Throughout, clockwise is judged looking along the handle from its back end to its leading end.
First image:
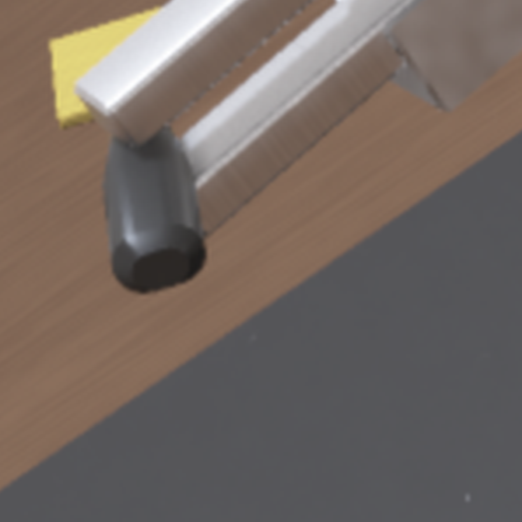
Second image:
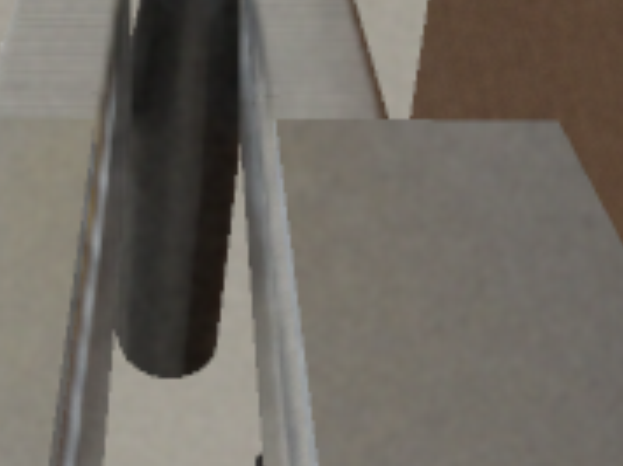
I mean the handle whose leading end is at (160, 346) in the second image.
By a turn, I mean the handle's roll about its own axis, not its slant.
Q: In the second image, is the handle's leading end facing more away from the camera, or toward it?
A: Away

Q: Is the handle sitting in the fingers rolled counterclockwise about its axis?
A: Yes
